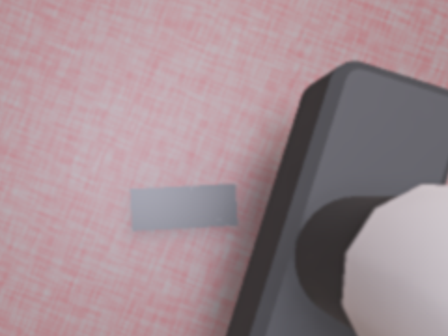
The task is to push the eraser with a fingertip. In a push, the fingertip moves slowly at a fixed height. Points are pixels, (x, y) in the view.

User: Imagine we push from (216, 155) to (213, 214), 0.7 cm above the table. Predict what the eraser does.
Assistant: It slides, and turns clockwise by about 40° (seen from above).
